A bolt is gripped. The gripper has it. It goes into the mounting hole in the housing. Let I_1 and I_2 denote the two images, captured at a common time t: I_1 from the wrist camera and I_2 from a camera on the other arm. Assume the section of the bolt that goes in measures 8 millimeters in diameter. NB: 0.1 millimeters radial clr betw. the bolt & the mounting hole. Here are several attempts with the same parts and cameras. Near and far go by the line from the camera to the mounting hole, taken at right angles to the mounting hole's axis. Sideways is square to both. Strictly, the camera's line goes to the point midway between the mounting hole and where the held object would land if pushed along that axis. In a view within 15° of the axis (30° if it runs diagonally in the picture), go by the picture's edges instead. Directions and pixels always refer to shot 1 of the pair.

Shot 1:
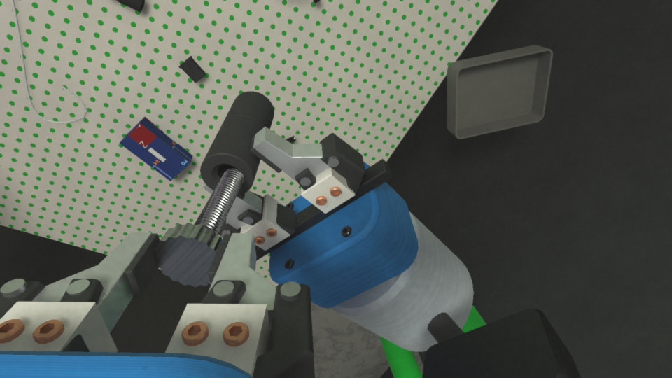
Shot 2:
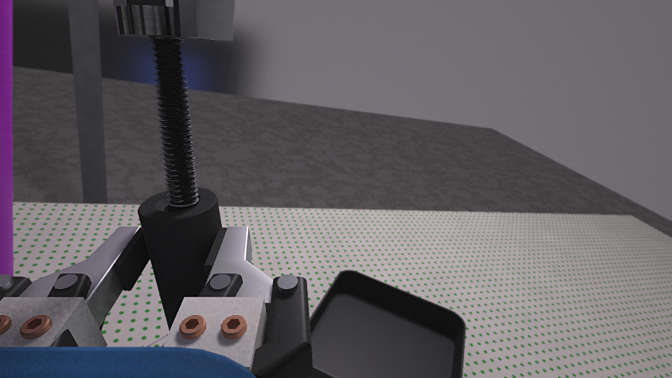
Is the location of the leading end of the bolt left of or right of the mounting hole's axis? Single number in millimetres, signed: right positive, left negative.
+2.6
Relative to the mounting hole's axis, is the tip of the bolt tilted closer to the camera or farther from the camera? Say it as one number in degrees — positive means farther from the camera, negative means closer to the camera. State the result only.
+5
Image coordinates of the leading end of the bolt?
(234, 176)

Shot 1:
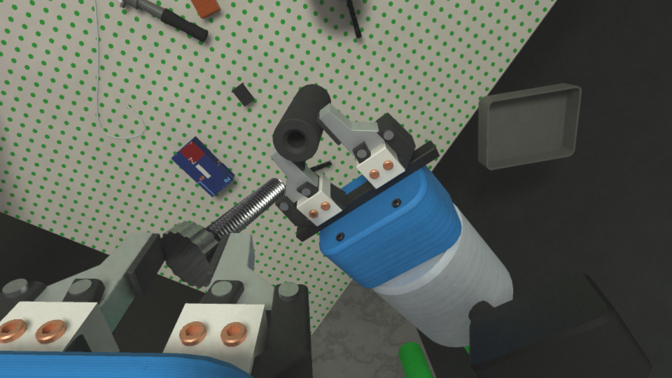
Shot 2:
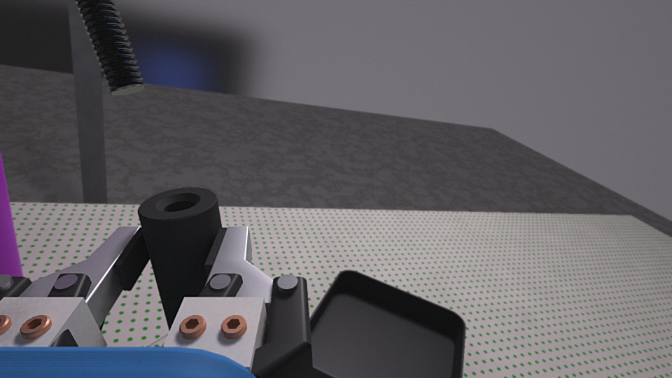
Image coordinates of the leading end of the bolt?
(277, 186)
